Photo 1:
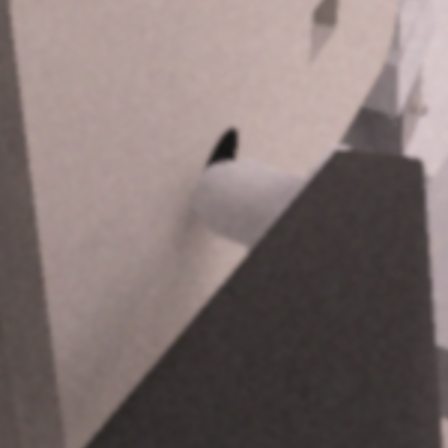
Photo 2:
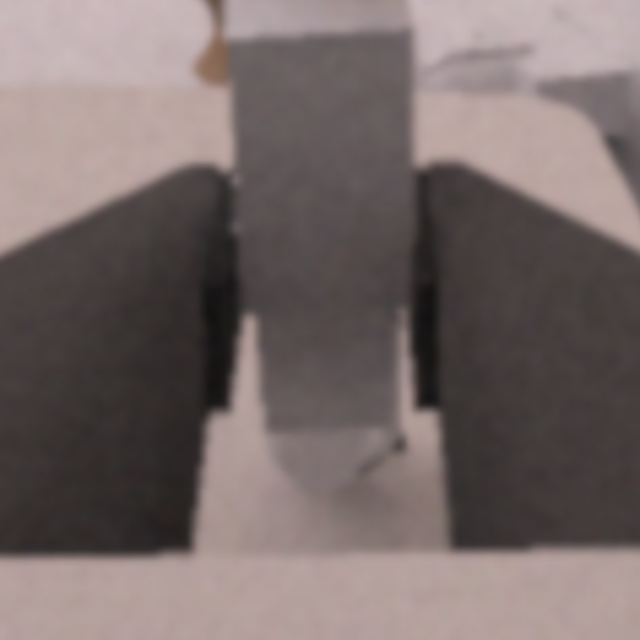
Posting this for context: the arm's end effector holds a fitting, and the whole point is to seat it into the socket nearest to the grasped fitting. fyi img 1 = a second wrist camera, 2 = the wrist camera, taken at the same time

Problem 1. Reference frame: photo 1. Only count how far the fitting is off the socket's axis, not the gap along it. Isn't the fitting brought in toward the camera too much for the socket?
Yes
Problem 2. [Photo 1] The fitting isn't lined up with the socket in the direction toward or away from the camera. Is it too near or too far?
Too near
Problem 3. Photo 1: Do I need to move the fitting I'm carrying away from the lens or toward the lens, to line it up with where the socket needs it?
I need to move it away from the lens.
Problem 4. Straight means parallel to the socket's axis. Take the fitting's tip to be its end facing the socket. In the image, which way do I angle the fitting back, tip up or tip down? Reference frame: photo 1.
Tip down
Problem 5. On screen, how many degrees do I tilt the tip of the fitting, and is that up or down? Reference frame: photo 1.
3°, down
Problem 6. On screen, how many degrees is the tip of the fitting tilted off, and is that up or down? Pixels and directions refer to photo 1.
3°, up
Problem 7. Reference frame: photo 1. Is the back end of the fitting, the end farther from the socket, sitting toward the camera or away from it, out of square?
Toward the camera
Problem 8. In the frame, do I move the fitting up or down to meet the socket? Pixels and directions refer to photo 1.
up
